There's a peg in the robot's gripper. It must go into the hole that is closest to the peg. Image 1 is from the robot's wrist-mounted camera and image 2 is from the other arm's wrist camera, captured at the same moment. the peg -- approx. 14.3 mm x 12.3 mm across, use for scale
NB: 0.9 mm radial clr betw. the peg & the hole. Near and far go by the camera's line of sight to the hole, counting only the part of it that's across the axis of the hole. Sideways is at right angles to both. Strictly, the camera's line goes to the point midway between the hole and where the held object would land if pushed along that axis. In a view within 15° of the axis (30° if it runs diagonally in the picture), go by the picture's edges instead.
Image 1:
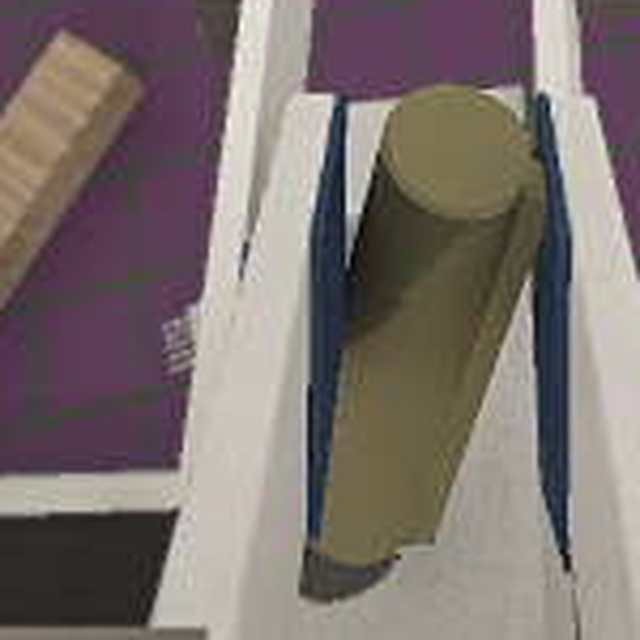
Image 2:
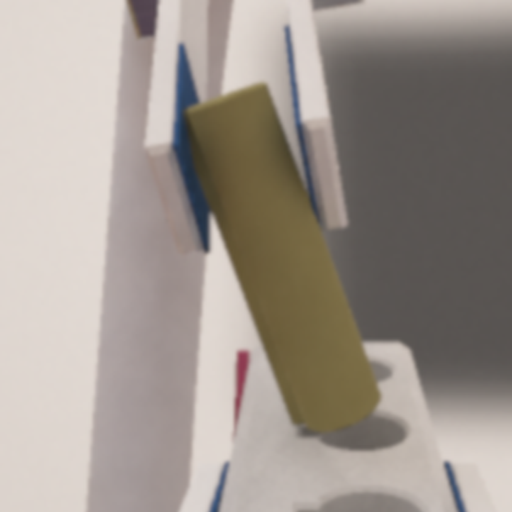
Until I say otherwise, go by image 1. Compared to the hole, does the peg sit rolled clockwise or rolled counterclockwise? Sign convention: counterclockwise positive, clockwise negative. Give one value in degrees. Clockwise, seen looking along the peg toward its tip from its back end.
-16

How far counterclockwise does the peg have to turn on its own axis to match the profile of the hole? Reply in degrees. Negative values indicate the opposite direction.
16

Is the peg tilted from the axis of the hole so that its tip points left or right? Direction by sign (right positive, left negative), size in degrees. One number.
-18

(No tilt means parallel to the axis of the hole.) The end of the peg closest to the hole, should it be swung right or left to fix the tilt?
It should be swung right.
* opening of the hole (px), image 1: (334, 515)
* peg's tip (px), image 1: (354, 496)
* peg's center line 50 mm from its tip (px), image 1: (457, 155)
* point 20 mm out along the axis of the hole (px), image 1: (291, 397)
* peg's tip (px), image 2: (344, 411)
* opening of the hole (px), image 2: (360, 428)
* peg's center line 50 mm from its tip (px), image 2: (229, 102)
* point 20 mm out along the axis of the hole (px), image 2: (360, 300)
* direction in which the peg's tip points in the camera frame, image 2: [0.34, 0.94, 0.11]
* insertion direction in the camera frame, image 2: [0.00, 1.00, 0.10]
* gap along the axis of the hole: 0.27 cm
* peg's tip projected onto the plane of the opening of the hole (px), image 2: (344, 429)
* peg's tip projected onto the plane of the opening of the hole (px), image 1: (360, 512)

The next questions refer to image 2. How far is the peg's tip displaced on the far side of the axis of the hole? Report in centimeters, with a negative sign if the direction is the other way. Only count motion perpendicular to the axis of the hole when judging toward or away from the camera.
-0.03

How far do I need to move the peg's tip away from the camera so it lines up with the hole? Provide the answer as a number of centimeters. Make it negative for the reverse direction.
0.03
